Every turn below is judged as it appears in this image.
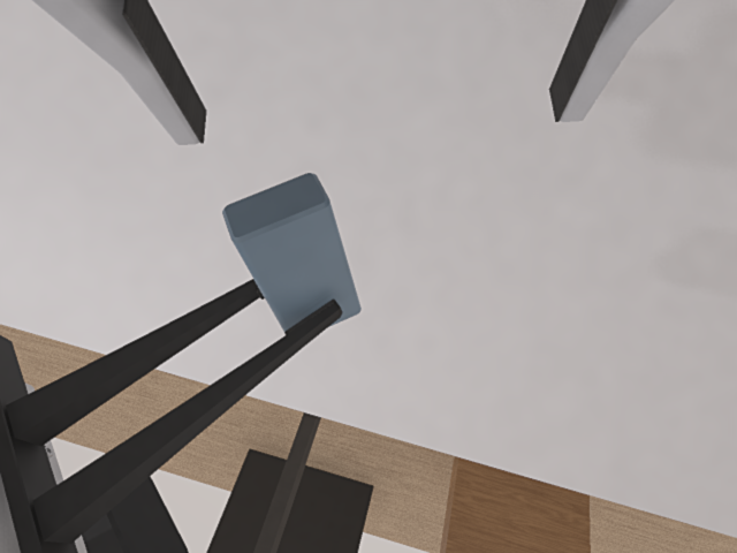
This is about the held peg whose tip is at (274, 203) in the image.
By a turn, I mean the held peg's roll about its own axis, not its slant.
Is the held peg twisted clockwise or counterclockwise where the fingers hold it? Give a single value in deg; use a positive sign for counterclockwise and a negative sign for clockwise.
-11
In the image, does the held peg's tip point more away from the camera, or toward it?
Toward
